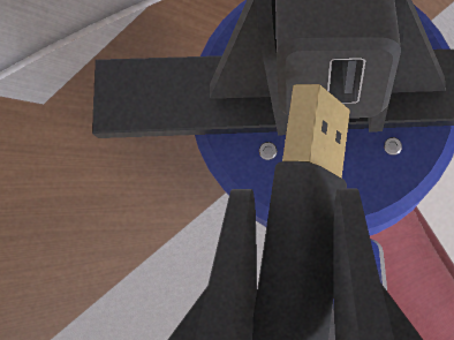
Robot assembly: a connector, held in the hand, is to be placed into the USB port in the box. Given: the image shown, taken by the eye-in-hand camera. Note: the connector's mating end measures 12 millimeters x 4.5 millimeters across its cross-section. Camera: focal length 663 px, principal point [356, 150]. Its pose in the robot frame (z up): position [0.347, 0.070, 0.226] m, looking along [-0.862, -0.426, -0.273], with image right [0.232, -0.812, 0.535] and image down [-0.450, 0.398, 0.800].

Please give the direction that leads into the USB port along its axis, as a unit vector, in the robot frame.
[-0.02, -0.49, -0.87]

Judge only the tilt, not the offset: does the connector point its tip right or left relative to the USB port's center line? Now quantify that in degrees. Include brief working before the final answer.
Tip at [322, 97]
30 mm back along its center line: [296, 293]
If it were straight, that would be at [333, 286]
The difference has a component of 40.0 px left
At about 7.19 px/mm, that's 40.0 / 7.19 = 5.6 mm
Its rear end leans asin(5.6 / 30) = 11° that way, so its tip points right
Answer: right, 11°

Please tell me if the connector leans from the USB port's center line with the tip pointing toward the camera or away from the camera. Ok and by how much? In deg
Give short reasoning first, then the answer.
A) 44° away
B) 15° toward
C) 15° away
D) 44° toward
If it were straight, the connector would be seen about 57° from end-on
It's seen about 72° from end-on
Its rear end leans 72 - 57 = 15° away from the camera, so its tip points toward the camera
Answer: B

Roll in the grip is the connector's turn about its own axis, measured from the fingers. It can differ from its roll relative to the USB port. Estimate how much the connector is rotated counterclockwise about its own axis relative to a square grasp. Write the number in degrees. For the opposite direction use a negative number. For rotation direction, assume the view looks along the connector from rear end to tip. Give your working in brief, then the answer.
Across its tip, its midline runs from [309, 97] to [336, 96]
Square in the fingers, that would run from [308, 95] to [337, 99]
So it's rolled about 27° counterclockwise
Answer: +27

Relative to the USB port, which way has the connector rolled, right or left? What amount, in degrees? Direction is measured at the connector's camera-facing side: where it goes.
left, 26°

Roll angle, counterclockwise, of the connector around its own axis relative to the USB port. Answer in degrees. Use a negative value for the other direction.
+26

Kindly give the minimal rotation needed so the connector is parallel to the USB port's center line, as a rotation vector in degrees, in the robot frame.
[7, 14, -8]

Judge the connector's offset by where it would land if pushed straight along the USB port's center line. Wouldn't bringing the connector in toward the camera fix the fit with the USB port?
No

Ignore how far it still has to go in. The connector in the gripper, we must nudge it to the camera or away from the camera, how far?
Away from the camera, 5.1 mm.
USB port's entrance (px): [345, 81]
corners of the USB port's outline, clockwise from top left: [331, 59], [364, 59], [357, 101], [328, 102]
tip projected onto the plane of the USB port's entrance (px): [321, 65]
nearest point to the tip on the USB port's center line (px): [347, 112]
